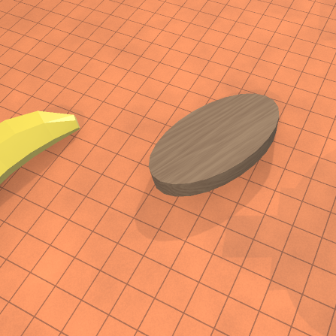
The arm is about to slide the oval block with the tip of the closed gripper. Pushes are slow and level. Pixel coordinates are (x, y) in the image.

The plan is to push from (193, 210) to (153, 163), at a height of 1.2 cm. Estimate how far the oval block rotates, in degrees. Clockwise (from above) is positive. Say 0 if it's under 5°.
25
